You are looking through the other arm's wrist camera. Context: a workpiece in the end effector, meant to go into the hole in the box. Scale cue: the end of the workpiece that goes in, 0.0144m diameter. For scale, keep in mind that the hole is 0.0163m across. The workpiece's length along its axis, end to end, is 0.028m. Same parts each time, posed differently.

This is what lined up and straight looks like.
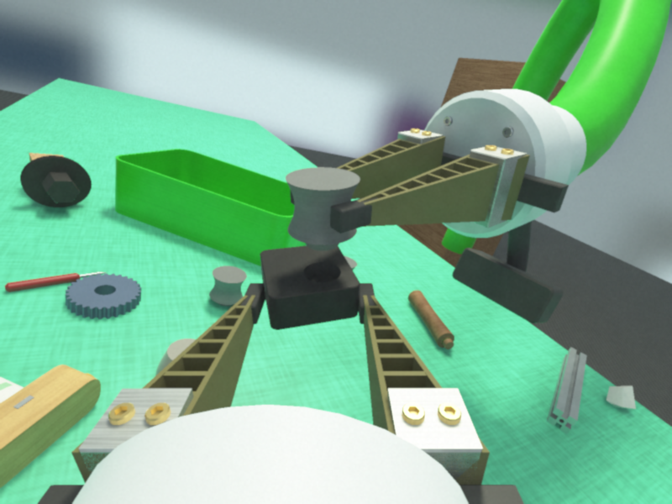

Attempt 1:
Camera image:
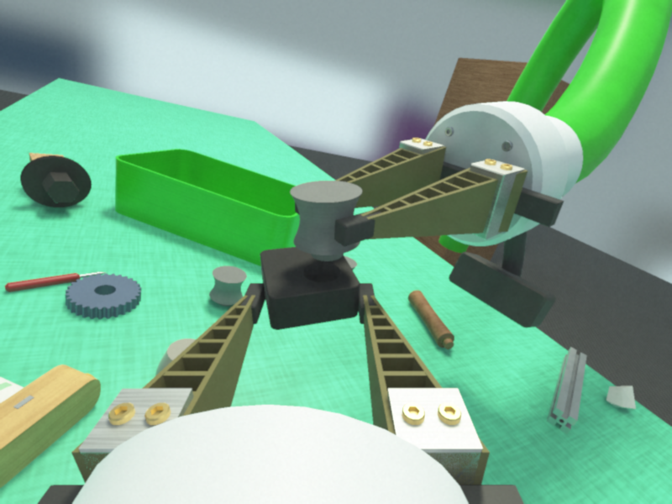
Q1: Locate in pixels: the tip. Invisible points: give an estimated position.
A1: (327, 253)
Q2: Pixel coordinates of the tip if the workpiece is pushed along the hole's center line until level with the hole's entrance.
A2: (327, 270)
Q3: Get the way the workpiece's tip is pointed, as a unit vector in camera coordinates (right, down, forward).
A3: [0.00, 0.89, 0.46]

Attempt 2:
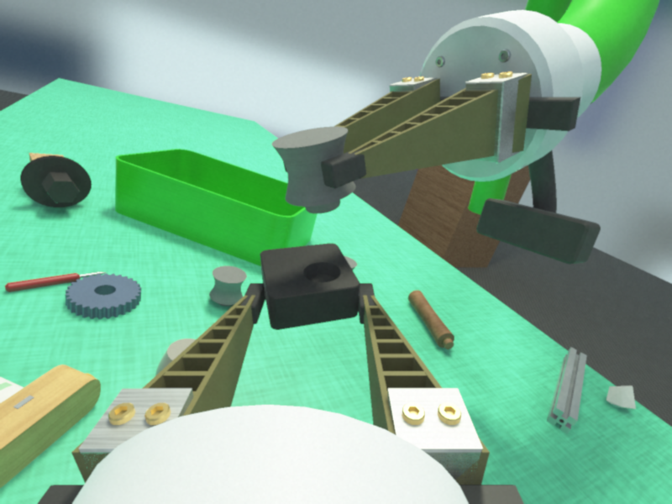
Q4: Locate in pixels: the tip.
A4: (323, 206)
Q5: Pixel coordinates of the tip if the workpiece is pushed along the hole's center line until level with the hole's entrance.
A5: (322, 268)
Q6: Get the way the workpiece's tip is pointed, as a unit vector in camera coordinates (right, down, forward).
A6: [0.16, 0.85, 0.50]

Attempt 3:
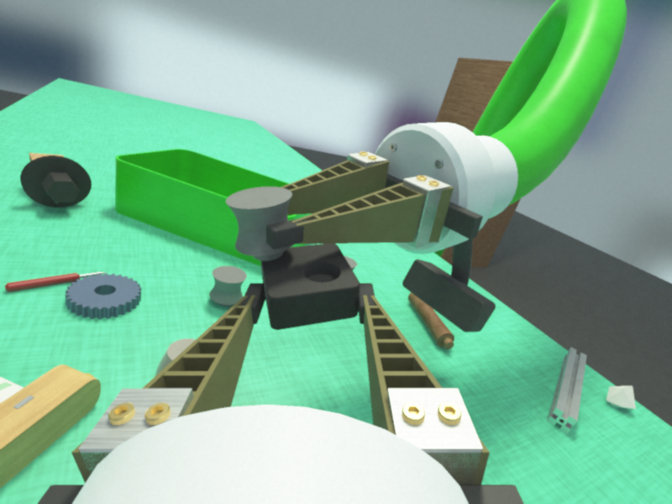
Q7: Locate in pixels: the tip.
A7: (268, 253)
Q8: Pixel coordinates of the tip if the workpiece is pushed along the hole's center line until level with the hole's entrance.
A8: (268, 254)
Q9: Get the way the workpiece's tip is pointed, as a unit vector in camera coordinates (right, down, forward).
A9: [0.05, 0.88, 0.47]

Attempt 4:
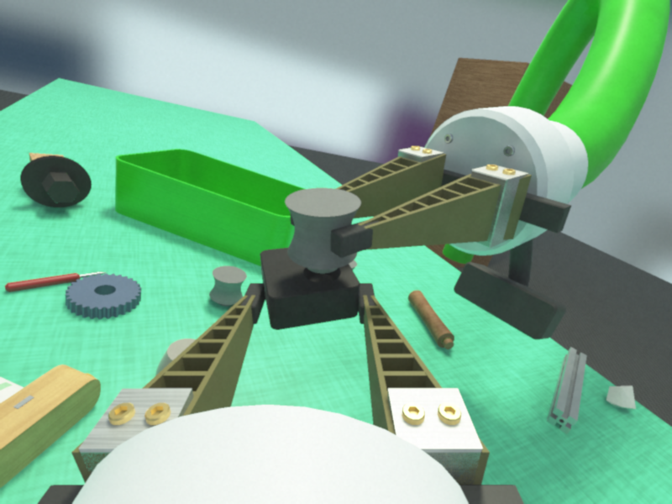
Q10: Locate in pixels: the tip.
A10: (322, 264)
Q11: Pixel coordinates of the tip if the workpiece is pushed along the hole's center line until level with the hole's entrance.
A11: (322, 278)
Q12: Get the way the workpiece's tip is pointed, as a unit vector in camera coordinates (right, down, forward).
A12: [-0.03, 0.86, 0.50]

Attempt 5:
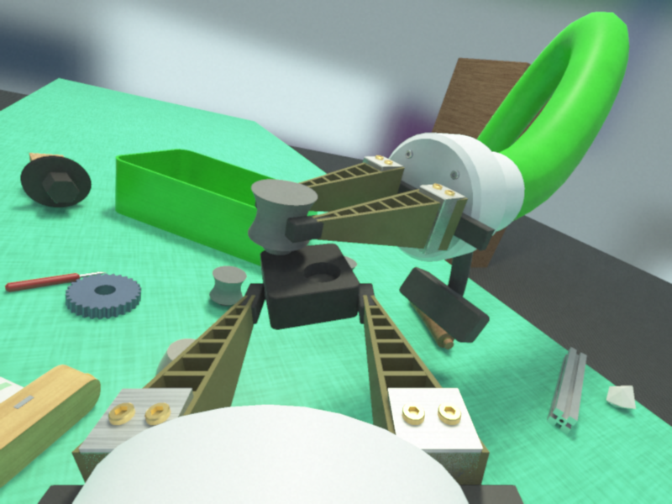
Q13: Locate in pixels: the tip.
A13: (277, 247)
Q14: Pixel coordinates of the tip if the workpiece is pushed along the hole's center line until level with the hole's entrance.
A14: (278, 254)
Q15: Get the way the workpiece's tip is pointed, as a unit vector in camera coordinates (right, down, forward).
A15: [-0.20, 0.85, 0.48]

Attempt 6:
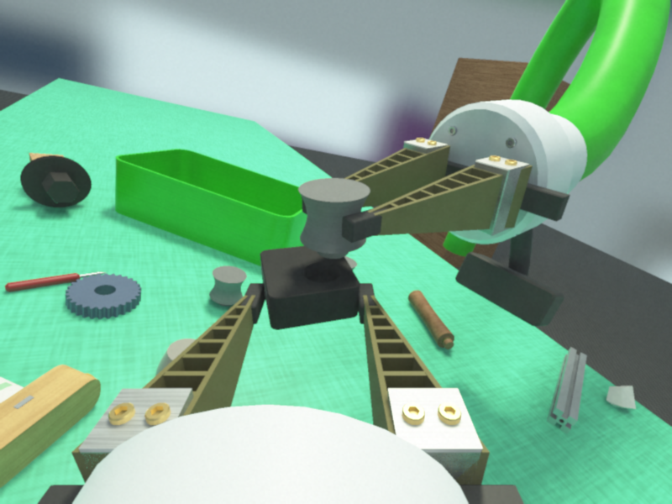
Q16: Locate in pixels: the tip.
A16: (332, 250)
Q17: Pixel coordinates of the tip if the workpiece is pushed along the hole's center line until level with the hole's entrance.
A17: (332, 268)
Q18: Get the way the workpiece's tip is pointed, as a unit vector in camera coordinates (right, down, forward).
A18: [-0.03, 0.87, 0.49]

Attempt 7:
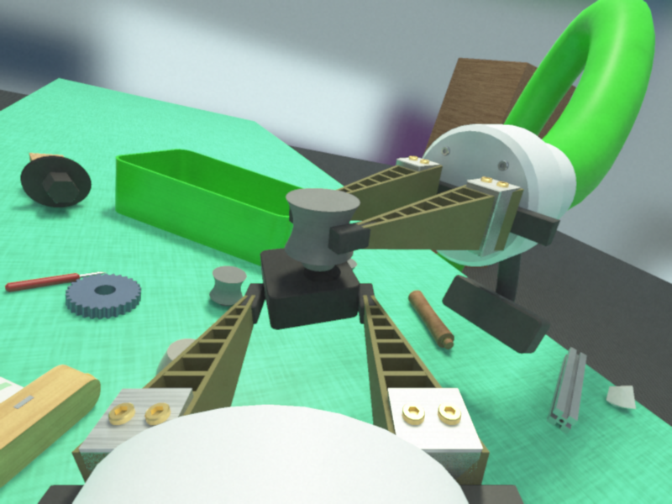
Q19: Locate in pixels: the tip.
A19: (318, 262)
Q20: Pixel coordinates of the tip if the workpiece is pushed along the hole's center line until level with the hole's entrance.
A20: (318, 277)
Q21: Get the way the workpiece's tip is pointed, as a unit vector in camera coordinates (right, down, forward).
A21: [-0.09, 0.89, 0.44]
